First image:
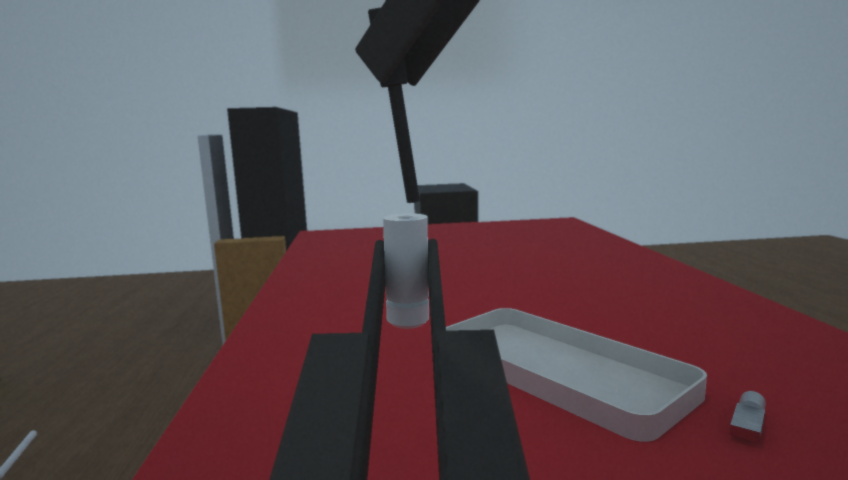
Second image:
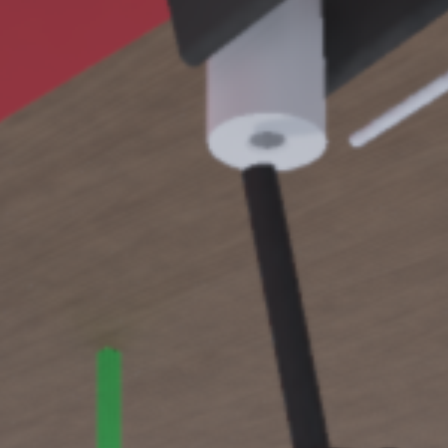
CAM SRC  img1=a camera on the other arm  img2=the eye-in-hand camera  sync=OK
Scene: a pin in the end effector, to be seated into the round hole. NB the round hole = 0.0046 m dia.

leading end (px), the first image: [413, 201]
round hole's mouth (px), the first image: [405, 217]
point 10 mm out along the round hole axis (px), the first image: [404, 186]
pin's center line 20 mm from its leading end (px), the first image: [403, 139]
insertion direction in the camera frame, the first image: [0.02, 0.98, 0.21]
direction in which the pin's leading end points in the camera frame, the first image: [0.15, 0.94, 0.29]
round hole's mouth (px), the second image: [267, 143]
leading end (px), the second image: [258, 171]
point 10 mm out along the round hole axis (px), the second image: [269, 217]
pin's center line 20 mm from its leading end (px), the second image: [288, 325]
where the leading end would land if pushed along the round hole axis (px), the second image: [258, 132]
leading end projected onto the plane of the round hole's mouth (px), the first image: [413, 217]

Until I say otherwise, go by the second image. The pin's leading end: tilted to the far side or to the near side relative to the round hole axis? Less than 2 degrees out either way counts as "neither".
near side

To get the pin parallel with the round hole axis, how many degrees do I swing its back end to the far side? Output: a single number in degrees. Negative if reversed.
-3

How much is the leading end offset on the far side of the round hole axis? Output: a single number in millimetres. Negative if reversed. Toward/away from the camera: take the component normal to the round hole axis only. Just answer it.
-2.7

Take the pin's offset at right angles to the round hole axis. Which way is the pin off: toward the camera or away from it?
Toward the camera, 2.7 mm.

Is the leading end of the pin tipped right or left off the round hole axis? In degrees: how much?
9 degrees left

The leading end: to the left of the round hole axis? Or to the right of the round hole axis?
left

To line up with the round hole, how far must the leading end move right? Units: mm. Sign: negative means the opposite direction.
1.1

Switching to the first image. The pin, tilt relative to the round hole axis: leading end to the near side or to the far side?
far side

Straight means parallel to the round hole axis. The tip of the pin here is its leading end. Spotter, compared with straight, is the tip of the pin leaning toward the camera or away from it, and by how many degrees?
Away from the camera, 5°
